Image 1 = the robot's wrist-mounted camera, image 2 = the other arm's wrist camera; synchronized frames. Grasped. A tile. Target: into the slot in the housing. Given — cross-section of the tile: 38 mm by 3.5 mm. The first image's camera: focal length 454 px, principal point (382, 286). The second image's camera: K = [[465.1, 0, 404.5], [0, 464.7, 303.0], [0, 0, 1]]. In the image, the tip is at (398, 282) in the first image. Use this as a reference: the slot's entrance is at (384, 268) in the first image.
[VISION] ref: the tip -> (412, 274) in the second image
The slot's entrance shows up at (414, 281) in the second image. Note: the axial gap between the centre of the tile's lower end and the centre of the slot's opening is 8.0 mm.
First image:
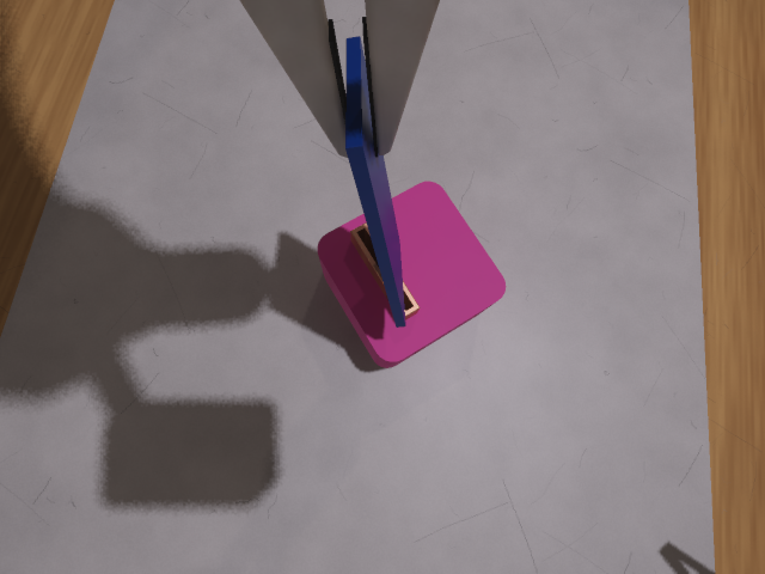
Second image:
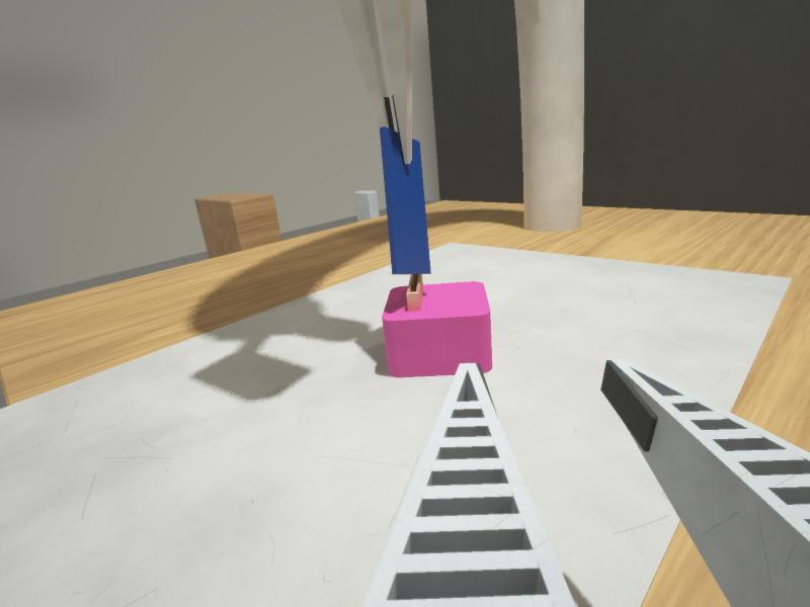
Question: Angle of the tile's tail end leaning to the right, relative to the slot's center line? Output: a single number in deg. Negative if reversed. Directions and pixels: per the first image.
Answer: -15
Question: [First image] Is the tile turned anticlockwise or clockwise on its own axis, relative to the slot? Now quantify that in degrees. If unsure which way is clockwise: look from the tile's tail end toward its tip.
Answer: Clockwise, 28 degrees
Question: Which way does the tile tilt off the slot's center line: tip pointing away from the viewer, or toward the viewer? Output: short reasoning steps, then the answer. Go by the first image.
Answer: Tip at (398, 282)
50 mm back along its center line: (378, 194)
If it were straight, that would be at (413, 236)
The difference has a component of 36.4 px away from the viewer
At about 3.3 px/mm, that's 36.4 / 3.3 = 11.0 mm
Its tail end leans asin(11.0 / 50) = 13° that way, so its tip points toward the viewer
=> Toward
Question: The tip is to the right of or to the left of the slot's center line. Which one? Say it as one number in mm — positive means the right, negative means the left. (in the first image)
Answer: 6.5
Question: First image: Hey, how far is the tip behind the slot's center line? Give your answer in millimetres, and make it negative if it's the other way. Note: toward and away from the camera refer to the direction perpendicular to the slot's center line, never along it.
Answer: -6.3
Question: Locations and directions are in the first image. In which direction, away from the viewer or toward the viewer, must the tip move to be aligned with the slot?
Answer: Away
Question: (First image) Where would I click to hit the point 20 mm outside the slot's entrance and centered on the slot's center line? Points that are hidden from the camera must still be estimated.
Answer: (387, 253)
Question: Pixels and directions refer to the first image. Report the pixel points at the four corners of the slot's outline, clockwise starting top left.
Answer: (356, 232), (364, 227), (414, 306), (405, 311)
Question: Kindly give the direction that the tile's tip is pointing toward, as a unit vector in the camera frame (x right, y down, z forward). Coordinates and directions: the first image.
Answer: [0.15, 0.50, 0.85]
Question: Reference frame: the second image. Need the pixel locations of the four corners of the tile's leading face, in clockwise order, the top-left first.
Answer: (392, 274), (396, 273), (431, 273), (426, 274)
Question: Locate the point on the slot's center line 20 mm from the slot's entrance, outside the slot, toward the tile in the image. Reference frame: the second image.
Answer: (411, 251)
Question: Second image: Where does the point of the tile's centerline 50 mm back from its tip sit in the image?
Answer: (405, 192)
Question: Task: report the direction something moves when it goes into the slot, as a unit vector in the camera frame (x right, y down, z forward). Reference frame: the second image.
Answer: [0.10, 0.93, 0.34]
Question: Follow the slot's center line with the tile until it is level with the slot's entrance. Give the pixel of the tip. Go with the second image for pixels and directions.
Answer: (413, 286)
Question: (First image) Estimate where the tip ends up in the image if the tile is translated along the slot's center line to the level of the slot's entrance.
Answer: (396, 287)
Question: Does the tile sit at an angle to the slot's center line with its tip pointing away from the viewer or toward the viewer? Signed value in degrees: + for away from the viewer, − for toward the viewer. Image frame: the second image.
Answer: -20
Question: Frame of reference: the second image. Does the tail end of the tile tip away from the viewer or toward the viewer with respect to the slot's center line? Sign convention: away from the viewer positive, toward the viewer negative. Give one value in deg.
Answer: 20
